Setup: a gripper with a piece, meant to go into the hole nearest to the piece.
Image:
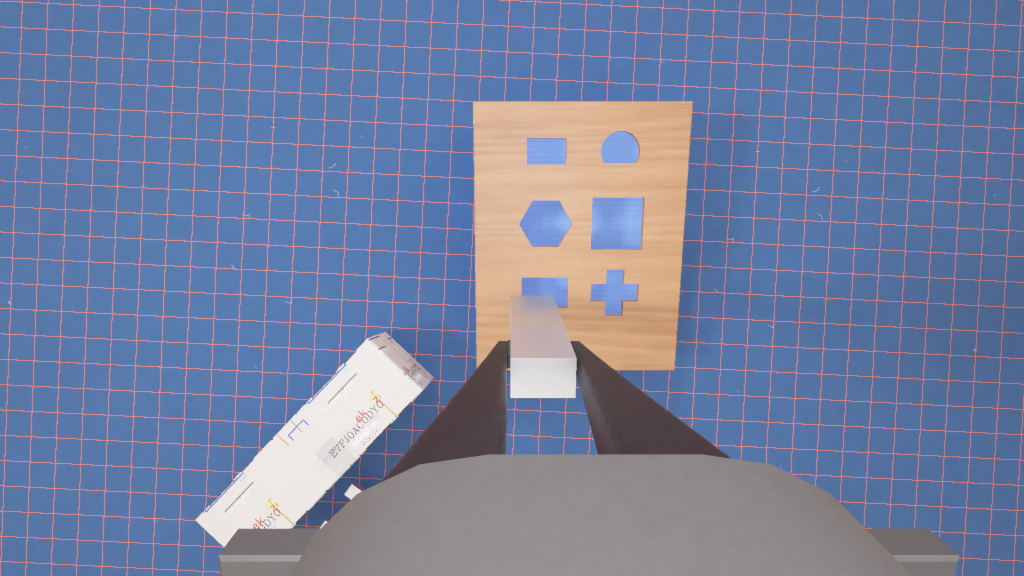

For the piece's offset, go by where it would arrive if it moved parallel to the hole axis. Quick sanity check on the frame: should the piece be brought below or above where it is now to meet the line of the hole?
Above
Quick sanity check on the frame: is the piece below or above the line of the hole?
Below
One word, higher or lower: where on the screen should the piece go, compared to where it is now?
higher
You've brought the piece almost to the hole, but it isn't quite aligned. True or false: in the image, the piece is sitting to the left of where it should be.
True
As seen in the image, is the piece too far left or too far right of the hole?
Too far left
